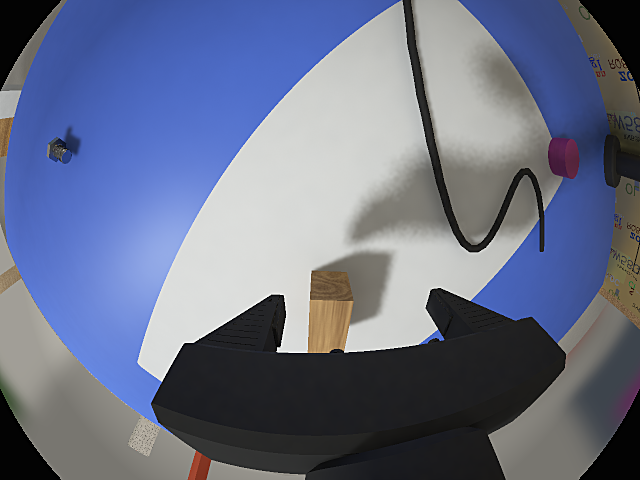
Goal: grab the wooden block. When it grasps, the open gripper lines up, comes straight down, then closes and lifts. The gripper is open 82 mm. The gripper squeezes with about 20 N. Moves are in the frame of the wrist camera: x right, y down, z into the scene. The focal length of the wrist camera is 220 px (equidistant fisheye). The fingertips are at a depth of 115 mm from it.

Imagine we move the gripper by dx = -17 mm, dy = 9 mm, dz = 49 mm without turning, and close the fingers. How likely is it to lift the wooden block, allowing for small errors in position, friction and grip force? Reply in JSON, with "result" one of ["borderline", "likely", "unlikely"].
{"result": "likely"}

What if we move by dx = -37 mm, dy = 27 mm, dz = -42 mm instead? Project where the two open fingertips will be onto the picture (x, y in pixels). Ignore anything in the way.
(194, 379) and (383, 389)

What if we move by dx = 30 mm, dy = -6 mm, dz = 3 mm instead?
(340, 294) and (465, 284)

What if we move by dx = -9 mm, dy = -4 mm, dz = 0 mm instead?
(268, 296) and (414, 292)

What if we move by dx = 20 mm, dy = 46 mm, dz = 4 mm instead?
(321, 372) and (441, 358)

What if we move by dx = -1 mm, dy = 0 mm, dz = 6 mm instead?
(285, 301) and (422, 296)

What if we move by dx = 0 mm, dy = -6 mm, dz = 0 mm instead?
(284, 293) and (428, 288)

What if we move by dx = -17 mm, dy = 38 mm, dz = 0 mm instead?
(260, 361) and (395, 358)

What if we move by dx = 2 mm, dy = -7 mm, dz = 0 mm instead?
(289, 292) and (432, 286)
